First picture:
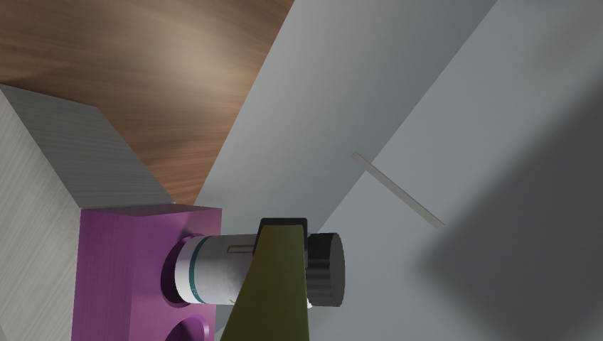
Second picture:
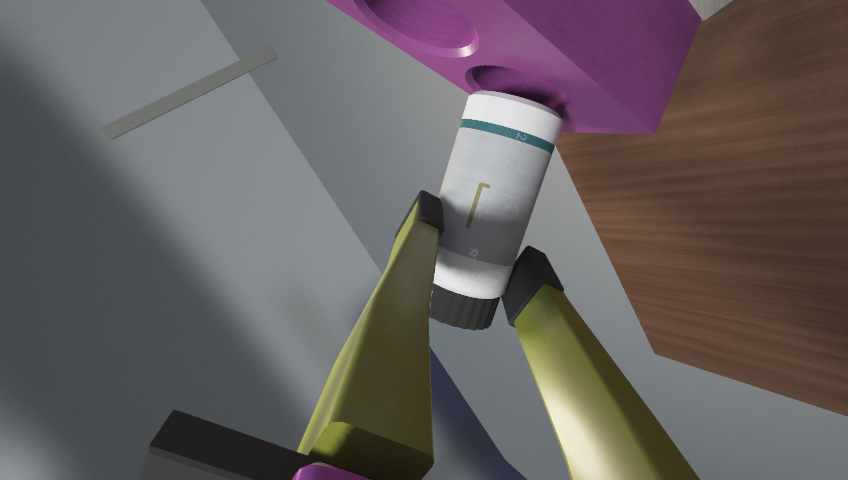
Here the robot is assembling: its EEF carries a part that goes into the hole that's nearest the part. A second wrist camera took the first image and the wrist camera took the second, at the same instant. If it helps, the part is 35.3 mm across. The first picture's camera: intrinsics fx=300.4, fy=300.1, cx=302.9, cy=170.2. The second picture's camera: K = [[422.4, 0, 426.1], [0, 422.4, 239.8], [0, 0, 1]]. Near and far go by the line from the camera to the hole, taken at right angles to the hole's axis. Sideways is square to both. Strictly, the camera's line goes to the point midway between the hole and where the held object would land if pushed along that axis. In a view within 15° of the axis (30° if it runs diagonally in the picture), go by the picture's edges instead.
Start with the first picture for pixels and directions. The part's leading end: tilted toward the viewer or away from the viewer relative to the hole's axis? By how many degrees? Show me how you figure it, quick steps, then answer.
Leading end at (194, 268)
50 mm back along its center line: (276, 268)
If it were straight, that would be at (273, 284)
The difference has a component of 0.8 px away from the viewer
At about 0.87 px/mm, that's 0.8 / 0.87 = 0.9 mm
Its back end leans asin(0.9 / 50) = 1° that way, so its leading end points toward the viewer
=> toward, 1°
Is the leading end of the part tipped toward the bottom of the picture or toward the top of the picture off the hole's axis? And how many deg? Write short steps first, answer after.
Leading end at (194, 268)
50 mm back along its center line: (276, 268)
If it were straight, that would be at (273, 284)
The difference has a component of 16.7 px toward the top of the picture
At about 2.12 px/mm, that's 16.7 / 2.12 = 7.9 mm
Its back end leans asin(7.9 / 50) = 9° that way, so its leading end points toward the bottom of the picture
=> down, 9°
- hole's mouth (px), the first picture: (190, 269)
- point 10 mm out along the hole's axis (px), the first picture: (204, 272)
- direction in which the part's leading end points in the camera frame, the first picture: [-0.95, 0.10, 0.31]
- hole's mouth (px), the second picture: (517, 94)
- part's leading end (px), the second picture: (516, 105)
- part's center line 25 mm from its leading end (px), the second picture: (495, 171)
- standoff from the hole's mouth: 3.5 mm
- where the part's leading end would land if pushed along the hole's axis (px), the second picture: (520, 95)
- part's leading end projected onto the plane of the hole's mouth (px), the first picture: (189, 267)
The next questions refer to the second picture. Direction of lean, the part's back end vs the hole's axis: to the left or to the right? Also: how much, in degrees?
right, 4°
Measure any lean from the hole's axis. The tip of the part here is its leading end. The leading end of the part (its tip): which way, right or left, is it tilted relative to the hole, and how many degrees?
Left, 4°
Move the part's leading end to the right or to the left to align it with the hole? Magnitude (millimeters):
left, 1.1 mm
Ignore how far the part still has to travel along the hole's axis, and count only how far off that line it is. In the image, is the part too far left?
No
